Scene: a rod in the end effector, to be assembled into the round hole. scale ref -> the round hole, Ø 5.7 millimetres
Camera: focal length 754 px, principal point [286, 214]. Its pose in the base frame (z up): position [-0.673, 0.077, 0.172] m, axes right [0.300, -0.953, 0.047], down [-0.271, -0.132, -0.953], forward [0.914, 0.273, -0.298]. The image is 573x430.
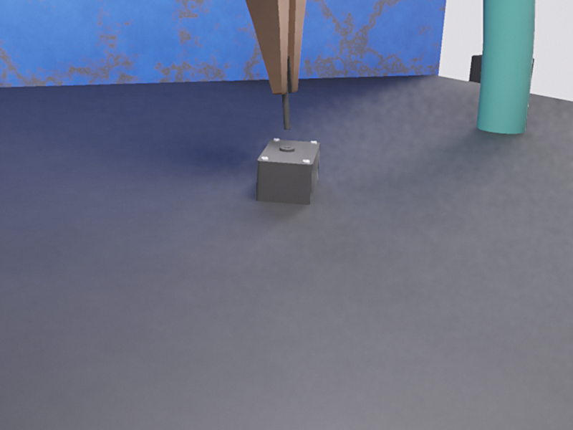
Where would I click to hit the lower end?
[287, 129]
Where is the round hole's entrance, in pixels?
[287, 147]
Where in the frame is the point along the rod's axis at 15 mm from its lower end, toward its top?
[286, 111]
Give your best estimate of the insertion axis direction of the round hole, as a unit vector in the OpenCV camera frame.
[-0.05, 0.95, 0.30]
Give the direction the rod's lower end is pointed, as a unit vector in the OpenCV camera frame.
[0.07, 0.99, 0.13]
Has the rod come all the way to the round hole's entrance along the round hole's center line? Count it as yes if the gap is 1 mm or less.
no
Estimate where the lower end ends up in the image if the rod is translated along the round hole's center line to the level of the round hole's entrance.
[286, 147]
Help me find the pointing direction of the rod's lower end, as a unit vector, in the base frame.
[-0.13, -0.16, -0.98]
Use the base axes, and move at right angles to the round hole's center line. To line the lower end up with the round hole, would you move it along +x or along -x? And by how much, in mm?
Can't tell exactly from this view: probably between 7 mm -x and 4 mm +x. I'd look again from closer, or from another side.
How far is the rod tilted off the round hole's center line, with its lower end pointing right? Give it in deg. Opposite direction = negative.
7
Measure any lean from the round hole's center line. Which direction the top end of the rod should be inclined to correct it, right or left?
It should be inclined to the right.
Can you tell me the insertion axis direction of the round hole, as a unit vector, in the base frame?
[0.00, 0.00, -1.00]
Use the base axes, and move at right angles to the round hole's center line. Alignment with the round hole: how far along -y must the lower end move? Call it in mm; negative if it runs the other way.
1
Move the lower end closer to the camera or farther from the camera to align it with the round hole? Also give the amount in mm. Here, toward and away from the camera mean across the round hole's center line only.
Can't tell exactly from this view: somewhere between 5 mm closer and 12 mm farther. I'd look again from closer, or from another side.
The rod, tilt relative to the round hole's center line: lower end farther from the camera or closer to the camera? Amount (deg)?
Unclear from this view: somewhere between 21 degrees closer and 10 degrees farther. A closer look or another angle would help.
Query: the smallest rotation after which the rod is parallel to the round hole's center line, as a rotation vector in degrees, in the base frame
[9, -8, 0]
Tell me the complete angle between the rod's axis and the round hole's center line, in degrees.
12
